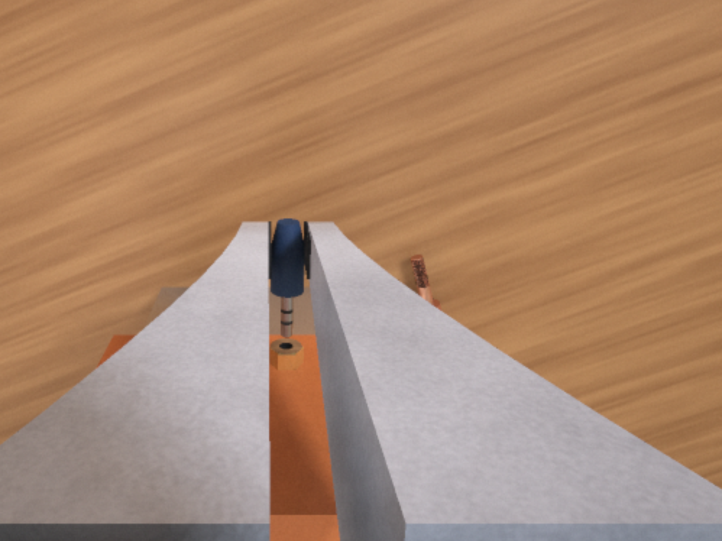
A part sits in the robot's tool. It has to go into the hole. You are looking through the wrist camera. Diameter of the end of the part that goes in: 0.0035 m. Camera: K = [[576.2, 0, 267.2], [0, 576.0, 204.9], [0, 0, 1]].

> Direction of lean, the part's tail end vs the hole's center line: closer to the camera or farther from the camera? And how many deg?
0°

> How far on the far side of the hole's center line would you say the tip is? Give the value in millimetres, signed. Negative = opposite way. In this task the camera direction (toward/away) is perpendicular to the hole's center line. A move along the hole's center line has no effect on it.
0
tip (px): (286, 335)
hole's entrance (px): (286, 346)
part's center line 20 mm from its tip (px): (287, 270)
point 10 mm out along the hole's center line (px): (286, 314)
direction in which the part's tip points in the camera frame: [-0.01, 0.96, 0.27]
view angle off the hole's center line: 61°
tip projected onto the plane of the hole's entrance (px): (286, 345)
